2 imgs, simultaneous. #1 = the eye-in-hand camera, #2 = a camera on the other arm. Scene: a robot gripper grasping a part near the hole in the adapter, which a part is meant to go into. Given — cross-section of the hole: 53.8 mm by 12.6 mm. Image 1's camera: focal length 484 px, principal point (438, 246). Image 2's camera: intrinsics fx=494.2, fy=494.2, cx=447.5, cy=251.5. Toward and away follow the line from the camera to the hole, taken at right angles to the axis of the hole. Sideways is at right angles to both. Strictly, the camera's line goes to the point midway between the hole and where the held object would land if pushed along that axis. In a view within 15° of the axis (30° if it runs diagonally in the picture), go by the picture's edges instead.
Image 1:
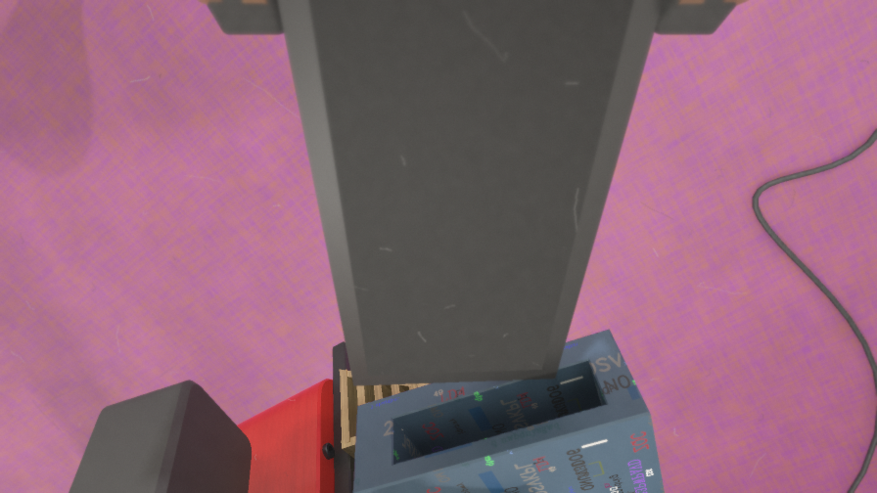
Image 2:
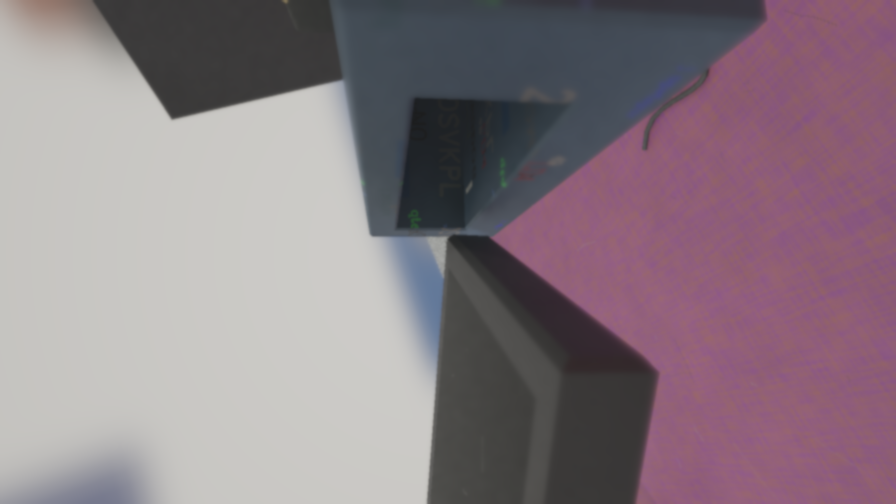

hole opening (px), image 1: (491, 411)
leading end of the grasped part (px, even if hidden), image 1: (454, 371)
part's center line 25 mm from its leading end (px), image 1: (457, 303)
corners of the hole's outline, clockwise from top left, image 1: (392, 418), (588, 359), (606, 403), (393, 463)
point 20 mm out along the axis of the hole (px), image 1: (465, 366)
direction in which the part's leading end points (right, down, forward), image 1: [0.00, 0.75, 0.66]
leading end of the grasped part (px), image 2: (512, 272)
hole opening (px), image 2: (450, 192)
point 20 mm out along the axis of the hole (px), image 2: (454, 347)
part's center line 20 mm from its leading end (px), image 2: (496, 423)
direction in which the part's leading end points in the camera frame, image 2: [0.08, -0.97, -0.21]
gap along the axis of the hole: 11.1 mm
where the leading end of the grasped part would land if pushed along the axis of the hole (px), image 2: (509, 181)
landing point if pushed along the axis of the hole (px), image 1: (468, 394)
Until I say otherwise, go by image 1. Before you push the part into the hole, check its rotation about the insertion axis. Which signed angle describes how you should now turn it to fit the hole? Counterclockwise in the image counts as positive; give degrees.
+3°
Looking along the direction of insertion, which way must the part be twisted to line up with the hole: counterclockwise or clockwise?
counterclockwise
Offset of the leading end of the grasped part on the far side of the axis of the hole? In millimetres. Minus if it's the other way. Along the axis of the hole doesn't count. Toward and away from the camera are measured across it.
7.8
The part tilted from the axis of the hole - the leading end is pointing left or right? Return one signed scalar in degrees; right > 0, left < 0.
-19
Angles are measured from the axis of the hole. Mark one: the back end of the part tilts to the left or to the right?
right
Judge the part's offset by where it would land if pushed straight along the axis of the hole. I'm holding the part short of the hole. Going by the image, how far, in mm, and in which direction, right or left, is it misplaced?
2.9 mm, left
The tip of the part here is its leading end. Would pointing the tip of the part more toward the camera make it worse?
No
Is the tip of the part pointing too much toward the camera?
No
